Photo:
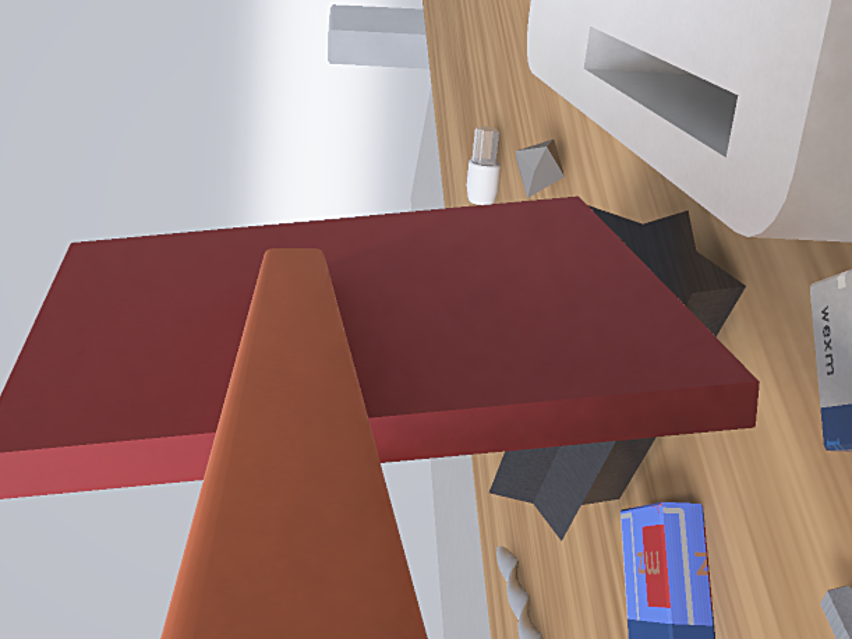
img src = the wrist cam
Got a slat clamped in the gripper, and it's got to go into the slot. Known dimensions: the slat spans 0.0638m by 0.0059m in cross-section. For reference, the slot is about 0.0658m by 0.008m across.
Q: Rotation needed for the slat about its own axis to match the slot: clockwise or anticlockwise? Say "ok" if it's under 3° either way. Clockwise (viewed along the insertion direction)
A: ok
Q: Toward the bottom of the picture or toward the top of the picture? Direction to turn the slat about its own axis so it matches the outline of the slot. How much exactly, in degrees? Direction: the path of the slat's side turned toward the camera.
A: 2° up
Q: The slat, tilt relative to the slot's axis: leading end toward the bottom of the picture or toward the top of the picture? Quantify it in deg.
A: 8° up
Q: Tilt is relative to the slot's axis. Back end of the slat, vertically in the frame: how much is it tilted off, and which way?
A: 8°, down
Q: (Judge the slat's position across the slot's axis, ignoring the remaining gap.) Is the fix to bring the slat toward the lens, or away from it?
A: Away from the lens, 17 mm.
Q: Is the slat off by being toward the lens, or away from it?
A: Toward the lens, 17 mm.
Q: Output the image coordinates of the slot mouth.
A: (644, 79)
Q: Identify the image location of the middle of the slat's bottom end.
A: (649, 287)
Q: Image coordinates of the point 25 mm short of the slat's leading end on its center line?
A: (474, 304)
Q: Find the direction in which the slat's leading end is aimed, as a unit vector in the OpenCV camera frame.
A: [1.00, -0.09, 0.01]
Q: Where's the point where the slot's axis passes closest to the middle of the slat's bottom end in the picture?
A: (623, 78)
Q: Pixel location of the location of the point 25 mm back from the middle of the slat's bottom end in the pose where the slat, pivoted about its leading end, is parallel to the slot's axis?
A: (473, 279)
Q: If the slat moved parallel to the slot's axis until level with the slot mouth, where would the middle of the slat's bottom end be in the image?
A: (673, 289)
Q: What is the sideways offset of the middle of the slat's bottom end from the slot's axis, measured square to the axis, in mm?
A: 35
